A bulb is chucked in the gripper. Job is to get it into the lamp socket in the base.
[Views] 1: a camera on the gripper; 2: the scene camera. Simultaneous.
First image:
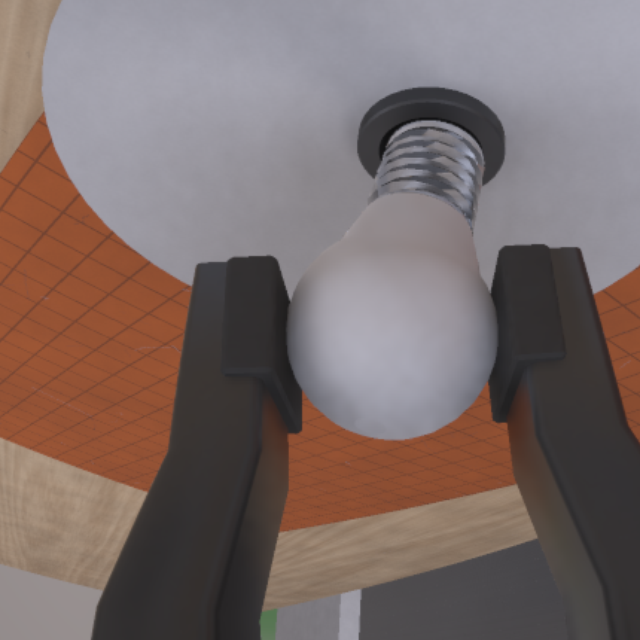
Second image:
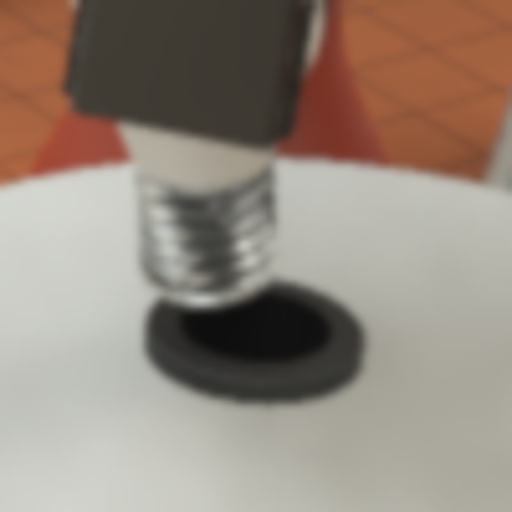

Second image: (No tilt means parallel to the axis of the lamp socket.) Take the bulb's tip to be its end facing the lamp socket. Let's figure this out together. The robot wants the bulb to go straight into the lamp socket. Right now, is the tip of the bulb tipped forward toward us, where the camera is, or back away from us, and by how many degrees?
Back away from us, 7.1 degrees.

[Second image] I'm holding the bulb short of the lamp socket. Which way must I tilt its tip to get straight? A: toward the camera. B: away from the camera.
A

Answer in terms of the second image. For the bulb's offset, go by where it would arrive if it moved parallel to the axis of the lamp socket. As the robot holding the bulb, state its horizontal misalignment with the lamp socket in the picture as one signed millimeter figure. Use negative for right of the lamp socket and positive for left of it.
+6 mm

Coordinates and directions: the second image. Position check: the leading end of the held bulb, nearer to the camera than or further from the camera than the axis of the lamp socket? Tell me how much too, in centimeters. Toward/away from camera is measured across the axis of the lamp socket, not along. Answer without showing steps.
0.1 cm further

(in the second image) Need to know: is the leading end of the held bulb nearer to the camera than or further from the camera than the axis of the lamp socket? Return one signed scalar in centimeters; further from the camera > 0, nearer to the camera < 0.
0.1

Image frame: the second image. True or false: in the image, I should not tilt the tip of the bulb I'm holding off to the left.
False

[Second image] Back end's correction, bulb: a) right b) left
a

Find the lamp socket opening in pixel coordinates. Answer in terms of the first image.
[430, 154]

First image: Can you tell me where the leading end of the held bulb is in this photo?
[435, 156]

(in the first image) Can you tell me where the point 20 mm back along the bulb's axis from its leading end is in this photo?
[412, 248]

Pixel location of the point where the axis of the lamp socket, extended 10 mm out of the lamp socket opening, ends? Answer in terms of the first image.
[428, 198]

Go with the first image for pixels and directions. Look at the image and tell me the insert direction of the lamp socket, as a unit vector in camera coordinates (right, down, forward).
[0.00, -0.81, 0.58]

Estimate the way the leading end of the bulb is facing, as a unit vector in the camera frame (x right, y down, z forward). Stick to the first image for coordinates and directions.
[0.12, -0.74, 0.66]

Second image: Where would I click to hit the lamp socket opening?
[255, 326]

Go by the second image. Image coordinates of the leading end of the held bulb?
[207, 268]

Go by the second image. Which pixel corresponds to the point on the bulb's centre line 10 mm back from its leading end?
[204, 197]

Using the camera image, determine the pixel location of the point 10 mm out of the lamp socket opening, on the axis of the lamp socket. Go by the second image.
[262, 250]

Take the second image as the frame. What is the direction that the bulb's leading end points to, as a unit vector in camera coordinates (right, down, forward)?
[0.03, 0.89, 0.45]

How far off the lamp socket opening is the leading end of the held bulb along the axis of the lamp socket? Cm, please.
0.6 cm

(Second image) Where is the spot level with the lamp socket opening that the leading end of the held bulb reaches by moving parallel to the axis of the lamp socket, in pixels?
[203, 315]

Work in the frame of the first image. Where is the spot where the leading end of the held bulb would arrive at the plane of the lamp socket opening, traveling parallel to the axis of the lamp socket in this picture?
[437, 129]
